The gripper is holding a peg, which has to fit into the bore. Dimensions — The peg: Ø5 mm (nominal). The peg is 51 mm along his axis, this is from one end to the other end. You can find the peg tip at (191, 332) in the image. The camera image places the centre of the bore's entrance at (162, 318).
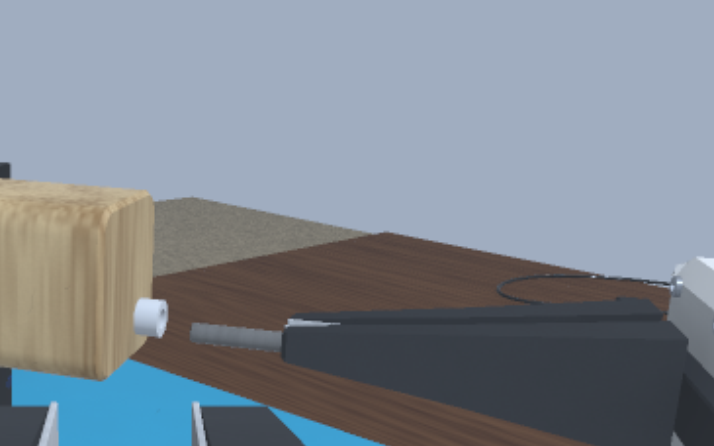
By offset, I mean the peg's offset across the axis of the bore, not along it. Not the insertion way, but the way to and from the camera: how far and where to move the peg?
6.4 mm farther from the camera
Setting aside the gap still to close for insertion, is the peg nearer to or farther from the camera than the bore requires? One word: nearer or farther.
nearer
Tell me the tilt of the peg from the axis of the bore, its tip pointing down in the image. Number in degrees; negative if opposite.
+1
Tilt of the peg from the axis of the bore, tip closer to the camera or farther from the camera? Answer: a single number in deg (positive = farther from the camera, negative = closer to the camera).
-2
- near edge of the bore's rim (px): (159, 318)
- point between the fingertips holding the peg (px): (285, 336)
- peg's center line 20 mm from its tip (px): (270, 341)
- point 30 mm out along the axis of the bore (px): (275, 333)
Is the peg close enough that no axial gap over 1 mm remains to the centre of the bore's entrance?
no
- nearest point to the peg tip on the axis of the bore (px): (198, 323)
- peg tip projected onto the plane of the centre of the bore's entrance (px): (154, 327)
